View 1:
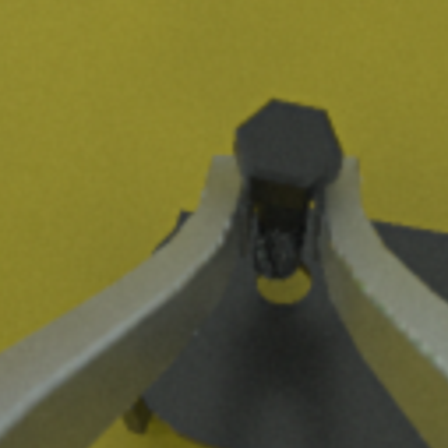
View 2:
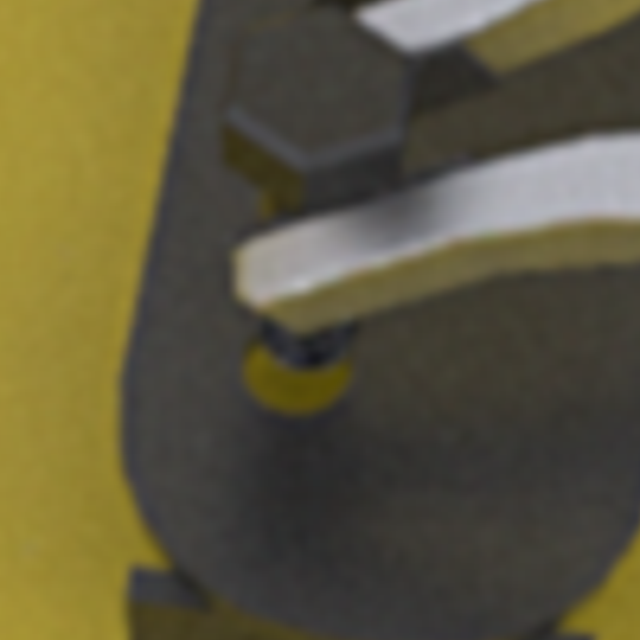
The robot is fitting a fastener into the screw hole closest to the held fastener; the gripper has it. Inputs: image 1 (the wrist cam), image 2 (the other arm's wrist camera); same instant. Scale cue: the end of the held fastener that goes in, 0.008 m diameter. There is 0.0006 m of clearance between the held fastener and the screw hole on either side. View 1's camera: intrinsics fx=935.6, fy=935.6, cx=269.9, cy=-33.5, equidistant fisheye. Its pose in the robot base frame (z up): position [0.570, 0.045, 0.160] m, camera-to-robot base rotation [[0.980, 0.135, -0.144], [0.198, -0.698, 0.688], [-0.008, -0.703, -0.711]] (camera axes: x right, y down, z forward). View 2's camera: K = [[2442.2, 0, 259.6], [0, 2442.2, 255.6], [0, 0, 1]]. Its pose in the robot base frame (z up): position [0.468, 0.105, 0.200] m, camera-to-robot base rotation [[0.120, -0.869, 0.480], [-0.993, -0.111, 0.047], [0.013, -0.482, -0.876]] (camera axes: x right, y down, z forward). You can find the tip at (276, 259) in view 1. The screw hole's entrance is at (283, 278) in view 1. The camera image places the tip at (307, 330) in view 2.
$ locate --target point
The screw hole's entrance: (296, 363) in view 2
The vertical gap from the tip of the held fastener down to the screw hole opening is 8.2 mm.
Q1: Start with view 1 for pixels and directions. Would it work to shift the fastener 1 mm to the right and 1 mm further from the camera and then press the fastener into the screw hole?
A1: Not yet. Tilt the fastener's upper end 3 degrees to the left, pivoting on its tip. Then make that move, and guide it straight in.
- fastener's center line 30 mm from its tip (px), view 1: (287, 155)
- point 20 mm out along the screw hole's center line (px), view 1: (284, 220)
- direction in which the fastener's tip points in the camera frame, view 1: [-0.04, 0.70, 0.71]
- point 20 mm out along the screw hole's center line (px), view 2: (303, 245)
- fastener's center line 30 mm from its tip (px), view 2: (317, 113)
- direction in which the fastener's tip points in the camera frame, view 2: [-0.01, 0.53, 0.85]
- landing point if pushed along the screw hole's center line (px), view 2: (304, 376)
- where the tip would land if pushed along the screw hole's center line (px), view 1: (276, 281)

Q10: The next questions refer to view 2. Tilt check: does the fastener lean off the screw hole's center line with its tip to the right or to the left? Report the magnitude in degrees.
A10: right, 1 degree
